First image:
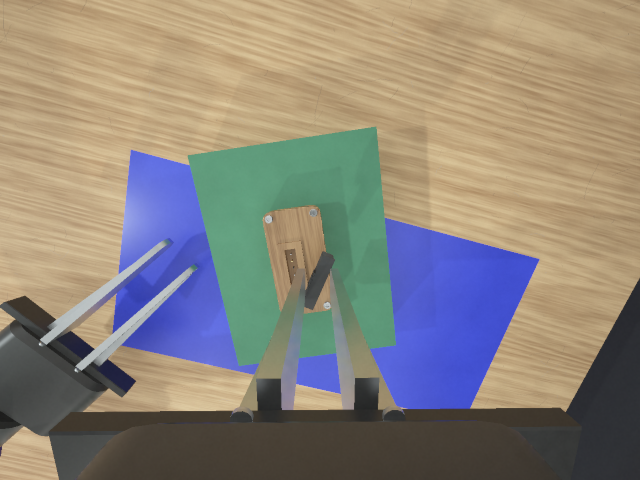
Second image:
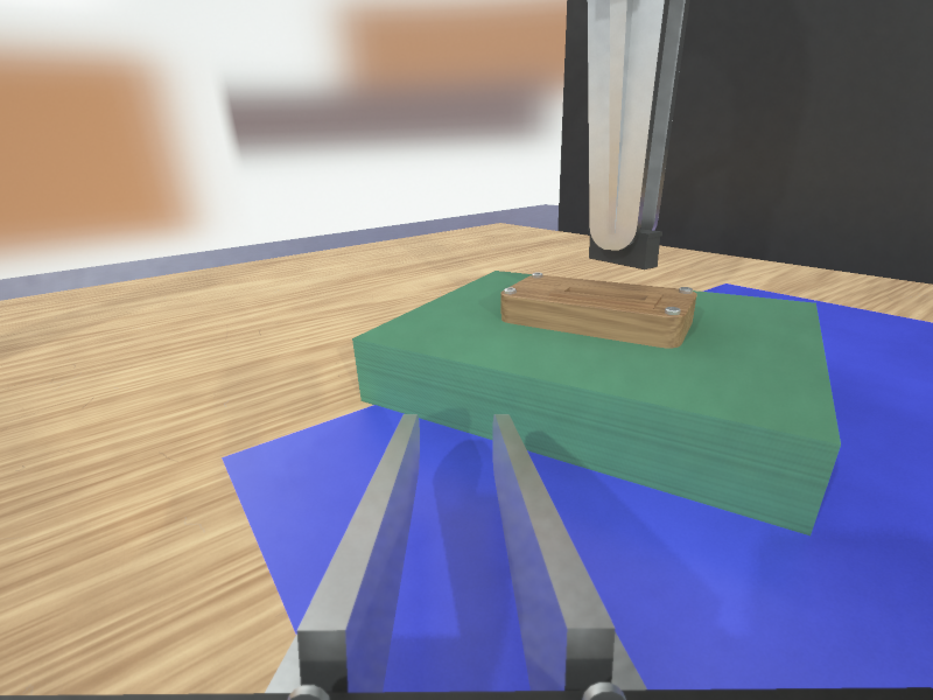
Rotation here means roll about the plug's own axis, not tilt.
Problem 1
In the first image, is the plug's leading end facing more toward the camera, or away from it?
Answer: away
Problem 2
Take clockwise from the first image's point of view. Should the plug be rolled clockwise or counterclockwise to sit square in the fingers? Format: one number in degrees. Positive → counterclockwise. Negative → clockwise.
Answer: 23
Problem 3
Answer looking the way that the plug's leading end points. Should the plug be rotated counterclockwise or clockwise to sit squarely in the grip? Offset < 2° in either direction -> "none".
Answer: counterclockwise
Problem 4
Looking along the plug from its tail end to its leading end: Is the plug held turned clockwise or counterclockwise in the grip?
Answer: clockwise
